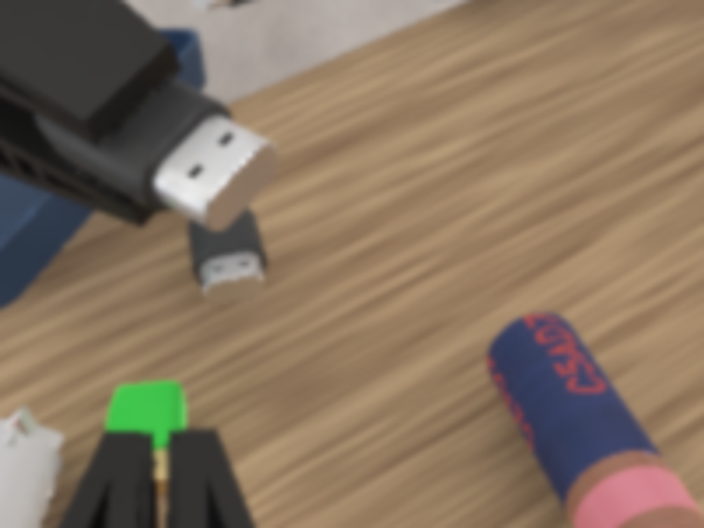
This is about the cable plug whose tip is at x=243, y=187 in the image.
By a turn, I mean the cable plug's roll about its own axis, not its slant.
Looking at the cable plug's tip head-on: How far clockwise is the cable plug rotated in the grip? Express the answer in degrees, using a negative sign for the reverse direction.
0.0
